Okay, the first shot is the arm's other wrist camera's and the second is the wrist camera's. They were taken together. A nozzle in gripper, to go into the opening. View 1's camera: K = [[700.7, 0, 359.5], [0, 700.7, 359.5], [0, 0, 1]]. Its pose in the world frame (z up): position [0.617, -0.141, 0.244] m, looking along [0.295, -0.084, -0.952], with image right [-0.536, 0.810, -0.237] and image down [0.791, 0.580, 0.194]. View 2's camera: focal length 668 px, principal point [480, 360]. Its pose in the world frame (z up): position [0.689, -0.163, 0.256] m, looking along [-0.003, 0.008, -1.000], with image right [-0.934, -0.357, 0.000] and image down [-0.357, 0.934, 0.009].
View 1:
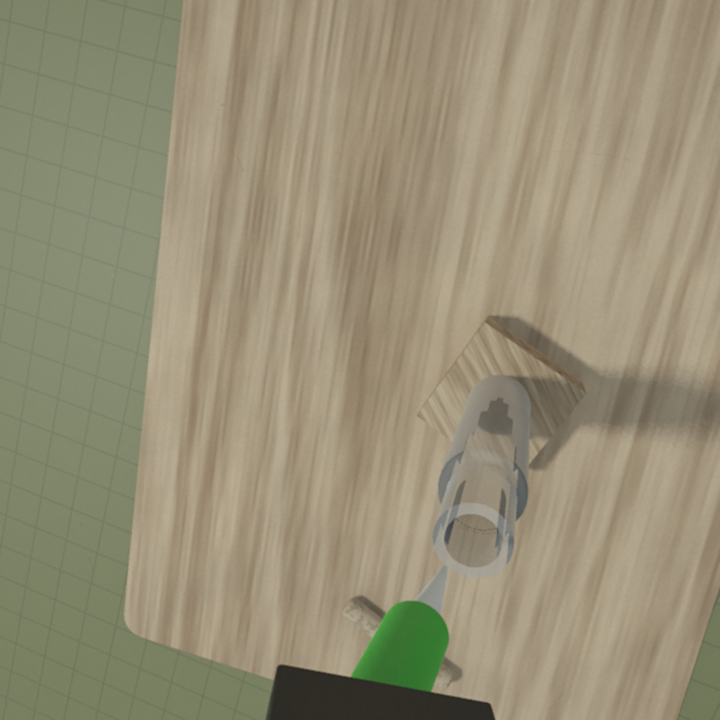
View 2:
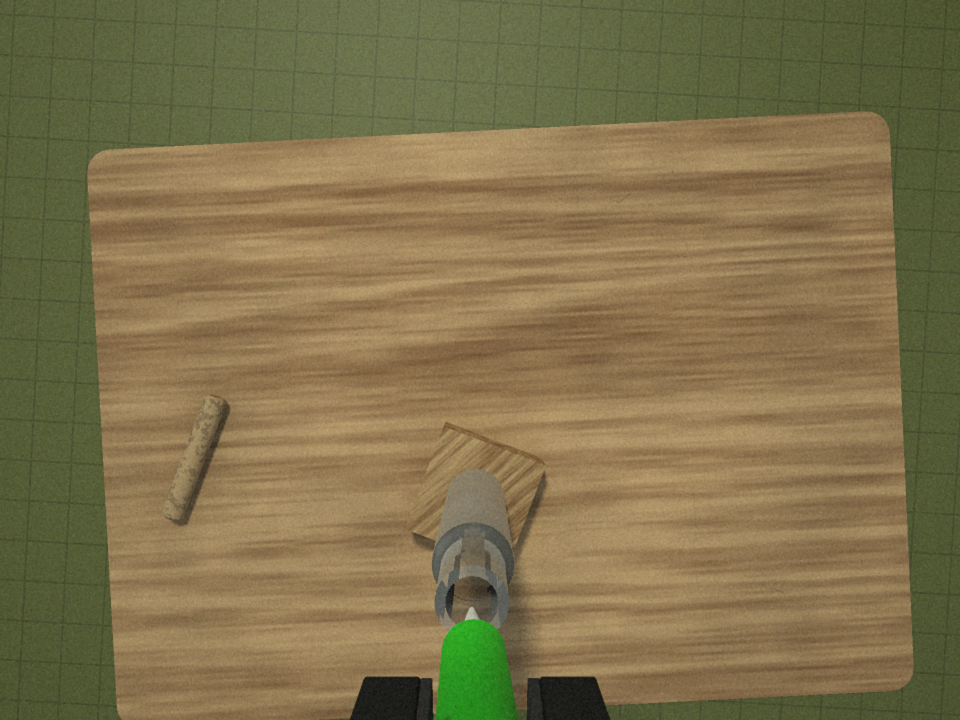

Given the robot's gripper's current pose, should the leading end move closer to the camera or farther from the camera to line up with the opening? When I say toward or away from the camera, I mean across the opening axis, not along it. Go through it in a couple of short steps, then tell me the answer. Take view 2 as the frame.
View 2: leading end at [471, 610], opening at [471, 602]
View 1: leading end at [445, 568], opening at [472, 540]
Let g be the gap along the axis, d the offset away from view 2's camera, and s the offset to the right in view 2
s ≈ 0.0 mm
In view 2 it looks 1.3 mm out along the axis: 0.35 g + 0.94 d = 1.3
In view 1 it looks 5.6 mm out along the axis: 0.44 g + 0.1 d - 0.89 s = 5.6
Solving: g = 13.6 mm, d = -3.7 mm
=> farther

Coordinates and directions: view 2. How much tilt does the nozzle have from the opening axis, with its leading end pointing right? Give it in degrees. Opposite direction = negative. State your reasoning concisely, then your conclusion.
Leading end at [471, 610]
30 mm back along its center line: [474, 673]
If it were straight, that would be at [469, 692]
The difference has a component of 4.9 px right
At about 7.13 px/mm, that's 4.9 / 7.13 = 0.7 mm
Its rear end leans asin(0.7 / 30) = 1° that way, so its leading end points left
=> -1

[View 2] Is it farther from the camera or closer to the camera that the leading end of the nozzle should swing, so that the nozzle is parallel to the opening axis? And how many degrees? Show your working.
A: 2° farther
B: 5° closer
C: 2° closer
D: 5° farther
If it were straight, the nozzle would be seen about 21° from end-on
It's seen about 16° from end-on
Its rear end leans 21 - 16 = 5° closer to the camera, so its leading end points farther from the camera
=> B

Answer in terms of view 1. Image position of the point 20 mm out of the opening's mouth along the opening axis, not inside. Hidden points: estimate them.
[462, 594]

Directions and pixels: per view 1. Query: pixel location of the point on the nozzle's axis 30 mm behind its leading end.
[400, 665]

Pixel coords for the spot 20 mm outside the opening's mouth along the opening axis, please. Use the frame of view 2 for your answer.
[470, 644]

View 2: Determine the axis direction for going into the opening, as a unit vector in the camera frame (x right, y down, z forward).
[0.00, -0.01, 1.00]

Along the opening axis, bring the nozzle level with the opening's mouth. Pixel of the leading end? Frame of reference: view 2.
[472, 584]

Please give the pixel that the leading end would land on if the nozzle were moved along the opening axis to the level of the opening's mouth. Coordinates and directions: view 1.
[454, 534]
